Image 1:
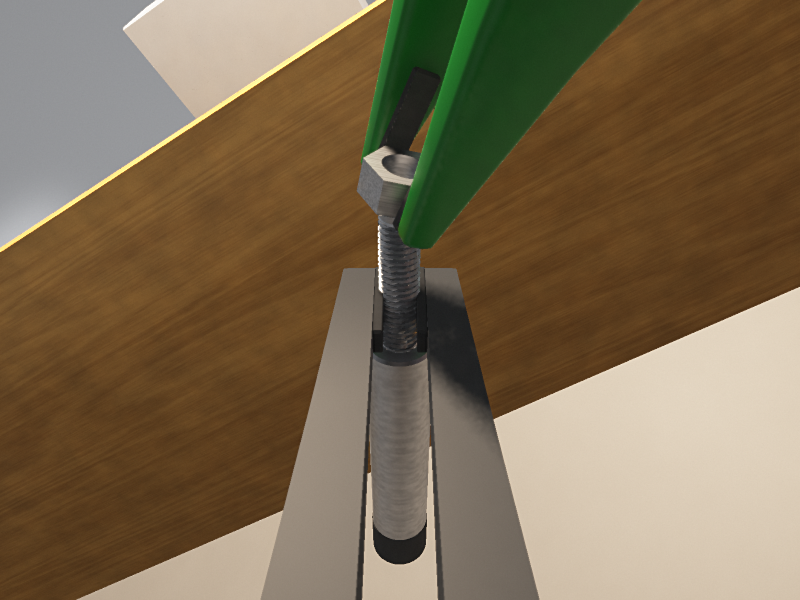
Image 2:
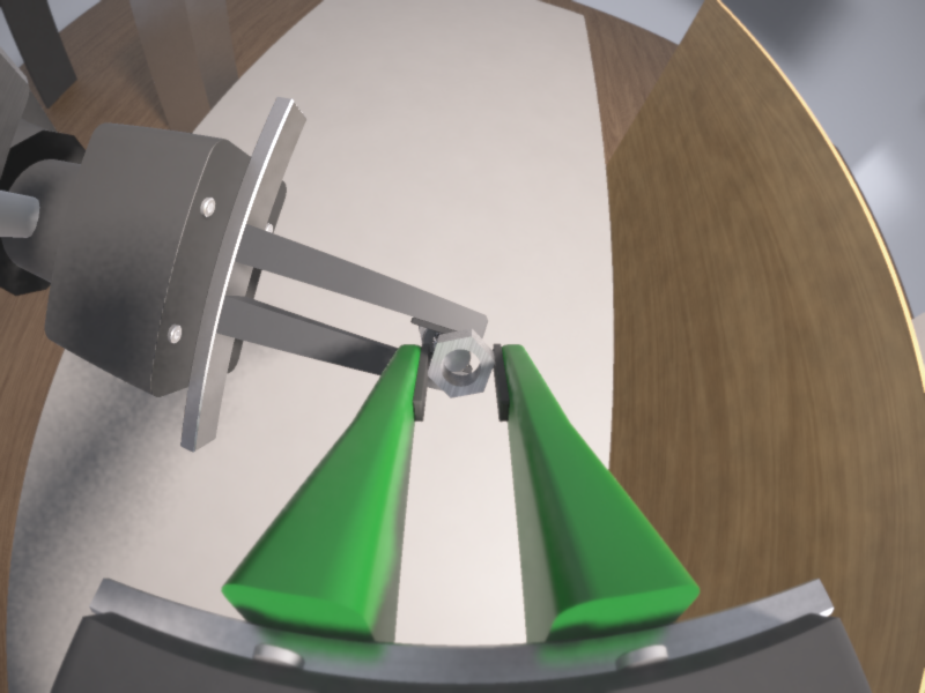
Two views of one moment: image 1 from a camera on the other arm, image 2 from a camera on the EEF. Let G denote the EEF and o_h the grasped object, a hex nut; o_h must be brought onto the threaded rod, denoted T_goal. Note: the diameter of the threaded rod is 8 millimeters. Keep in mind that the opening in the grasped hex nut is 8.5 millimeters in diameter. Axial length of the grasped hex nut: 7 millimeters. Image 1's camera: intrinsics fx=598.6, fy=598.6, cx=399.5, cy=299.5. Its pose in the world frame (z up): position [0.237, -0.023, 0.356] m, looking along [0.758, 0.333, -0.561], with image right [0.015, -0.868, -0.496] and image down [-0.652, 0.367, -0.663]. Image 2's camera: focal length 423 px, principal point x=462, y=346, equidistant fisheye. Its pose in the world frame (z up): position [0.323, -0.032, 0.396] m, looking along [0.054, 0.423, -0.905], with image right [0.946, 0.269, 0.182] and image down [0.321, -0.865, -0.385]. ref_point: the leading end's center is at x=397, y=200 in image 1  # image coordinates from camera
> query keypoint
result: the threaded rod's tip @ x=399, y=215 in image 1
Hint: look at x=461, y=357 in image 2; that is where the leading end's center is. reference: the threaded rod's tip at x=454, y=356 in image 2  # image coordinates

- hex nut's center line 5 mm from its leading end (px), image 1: x=403, y=175
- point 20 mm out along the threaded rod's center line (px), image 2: x=465, y=372
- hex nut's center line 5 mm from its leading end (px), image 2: x=461, y=365
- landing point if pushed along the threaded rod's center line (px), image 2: x=460, y=356
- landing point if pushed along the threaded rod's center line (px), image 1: x=397, y=212

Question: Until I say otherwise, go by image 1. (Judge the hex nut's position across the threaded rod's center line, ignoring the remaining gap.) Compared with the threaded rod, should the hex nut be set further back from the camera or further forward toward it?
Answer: Further forward

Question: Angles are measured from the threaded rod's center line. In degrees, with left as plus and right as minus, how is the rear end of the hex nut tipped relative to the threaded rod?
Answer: -12°

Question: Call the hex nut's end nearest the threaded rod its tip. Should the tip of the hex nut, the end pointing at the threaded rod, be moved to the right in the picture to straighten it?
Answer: Yes

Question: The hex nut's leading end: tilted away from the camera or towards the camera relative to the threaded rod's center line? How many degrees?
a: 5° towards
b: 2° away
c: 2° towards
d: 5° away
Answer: d

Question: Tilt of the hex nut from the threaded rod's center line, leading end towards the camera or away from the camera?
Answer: away
